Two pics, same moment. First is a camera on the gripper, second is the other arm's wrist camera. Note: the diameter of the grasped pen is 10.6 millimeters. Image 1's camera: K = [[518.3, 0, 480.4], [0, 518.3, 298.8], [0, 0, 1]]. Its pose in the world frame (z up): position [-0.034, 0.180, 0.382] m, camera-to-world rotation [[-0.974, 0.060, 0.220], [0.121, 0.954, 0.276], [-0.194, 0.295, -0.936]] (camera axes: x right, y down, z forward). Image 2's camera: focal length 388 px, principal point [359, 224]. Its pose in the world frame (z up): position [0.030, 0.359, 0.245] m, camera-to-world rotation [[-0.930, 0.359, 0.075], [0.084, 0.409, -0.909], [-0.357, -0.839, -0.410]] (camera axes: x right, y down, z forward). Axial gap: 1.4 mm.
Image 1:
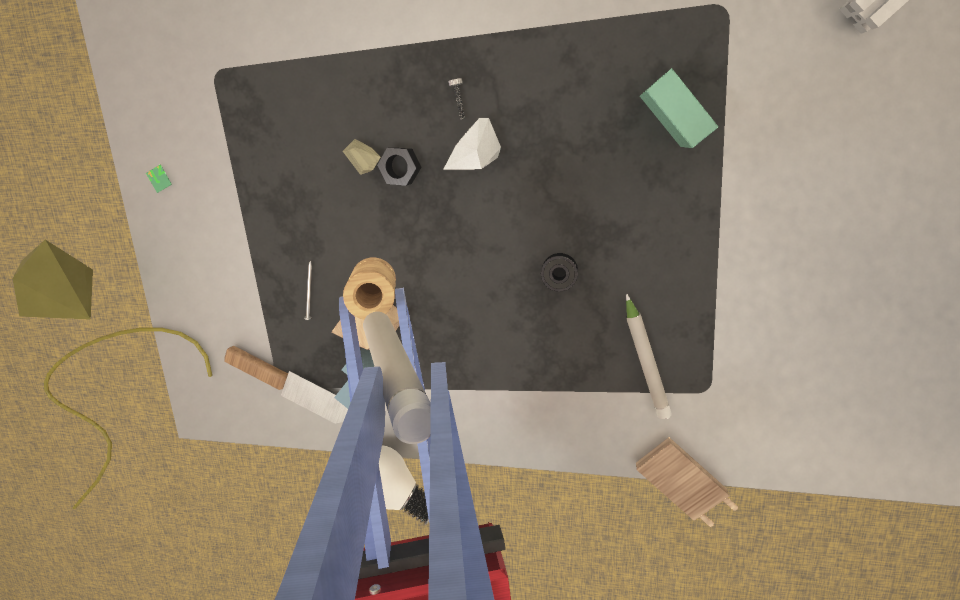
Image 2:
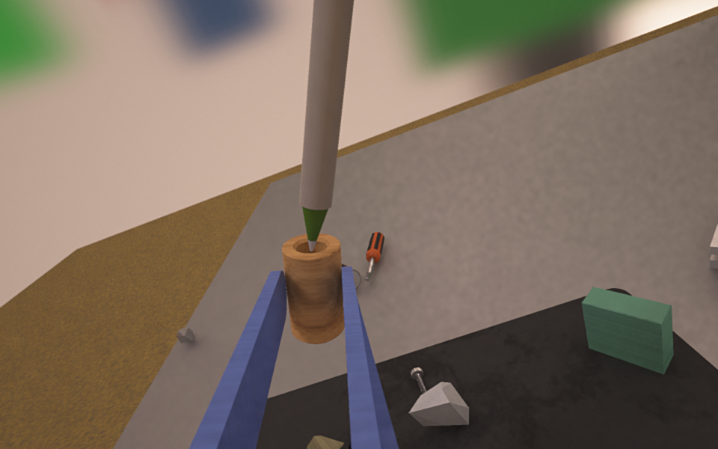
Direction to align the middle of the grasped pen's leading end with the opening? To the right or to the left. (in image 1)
Left
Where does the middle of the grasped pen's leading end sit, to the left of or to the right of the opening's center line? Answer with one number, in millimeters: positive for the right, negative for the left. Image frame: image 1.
1.2
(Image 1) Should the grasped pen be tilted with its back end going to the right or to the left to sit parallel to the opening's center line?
Left
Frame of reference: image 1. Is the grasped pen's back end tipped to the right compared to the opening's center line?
Yes
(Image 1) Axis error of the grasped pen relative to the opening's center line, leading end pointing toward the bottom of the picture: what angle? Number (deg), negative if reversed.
0.2
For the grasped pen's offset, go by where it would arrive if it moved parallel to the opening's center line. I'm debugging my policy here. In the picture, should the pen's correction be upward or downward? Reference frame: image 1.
Upward
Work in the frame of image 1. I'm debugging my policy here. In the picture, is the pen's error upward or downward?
Downward
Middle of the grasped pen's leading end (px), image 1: [372, 313]
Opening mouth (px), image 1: [368, 296]
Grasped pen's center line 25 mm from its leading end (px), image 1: [379, 330]
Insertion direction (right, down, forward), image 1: [-0.14, -0.24, 0.96]
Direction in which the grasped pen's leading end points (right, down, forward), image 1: [-0.29, -0.23, 0.93]
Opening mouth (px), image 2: [311, 244]
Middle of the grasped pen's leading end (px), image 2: [311, 250]
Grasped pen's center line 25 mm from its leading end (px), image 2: [317, 181]
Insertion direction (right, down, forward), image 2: [0.03, 0.92, 0.40]
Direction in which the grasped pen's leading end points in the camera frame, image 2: [-0.13, 0.91, 0.39]
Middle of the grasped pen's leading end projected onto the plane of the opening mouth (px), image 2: [311, 254]
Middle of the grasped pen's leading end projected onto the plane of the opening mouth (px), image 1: [372, 312]
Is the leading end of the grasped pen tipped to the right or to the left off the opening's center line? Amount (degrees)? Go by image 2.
Left, 8.8°
